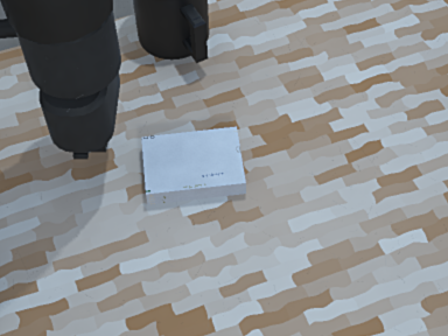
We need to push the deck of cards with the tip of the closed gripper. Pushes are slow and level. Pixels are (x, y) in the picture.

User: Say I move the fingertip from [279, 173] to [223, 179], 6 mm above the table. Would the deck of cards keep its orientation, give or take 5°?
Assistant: No.
